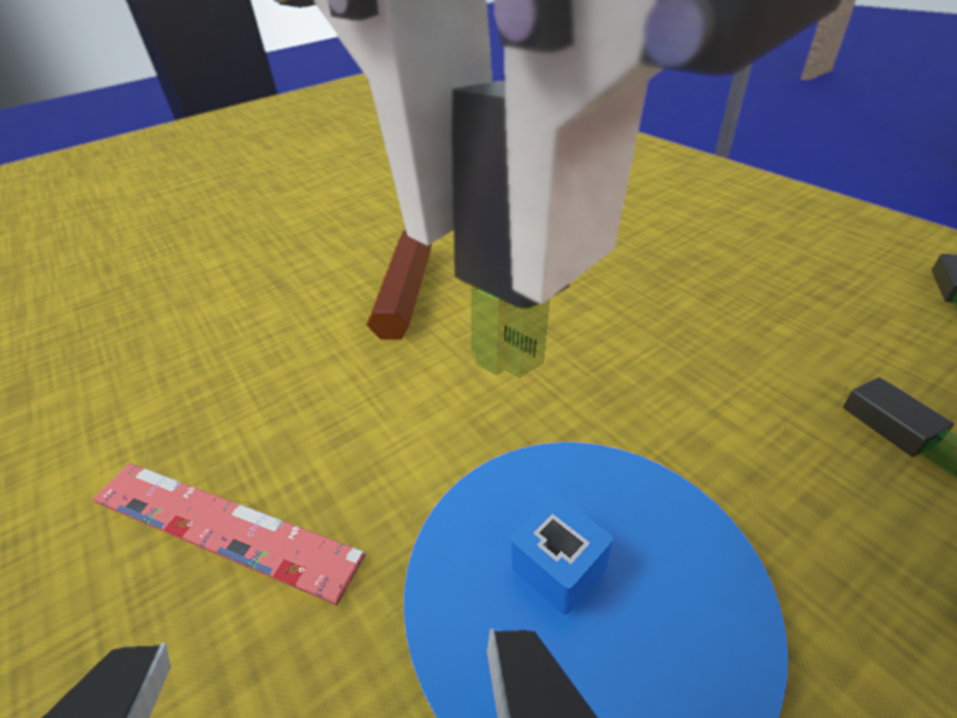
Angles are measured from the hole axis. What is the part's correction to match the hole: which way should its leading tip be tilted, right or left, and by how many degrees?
Right, 3 degrees
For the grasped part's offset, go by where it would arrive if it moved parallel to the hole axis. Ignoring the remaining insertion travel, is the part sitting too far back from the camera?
No.
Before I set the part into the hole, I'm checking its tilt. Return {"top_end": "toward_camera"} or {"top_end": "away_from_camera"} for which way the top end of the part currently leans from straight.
{"top_end": "away_from_camera"}
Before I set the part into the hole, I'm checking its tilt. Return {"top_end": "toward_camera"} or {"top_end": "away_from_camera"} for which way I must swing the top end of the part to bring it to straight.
{"top_end": "toward_camera"}
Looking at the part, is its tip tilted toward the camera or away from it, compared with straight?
toward
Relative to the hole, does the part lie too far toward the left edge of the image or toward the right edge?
It lies too far toward the left edge.
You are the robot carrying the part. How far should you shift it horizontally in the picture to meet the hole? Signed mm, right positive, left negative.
+13.5 mm
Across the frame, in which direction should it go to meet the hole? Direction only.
right
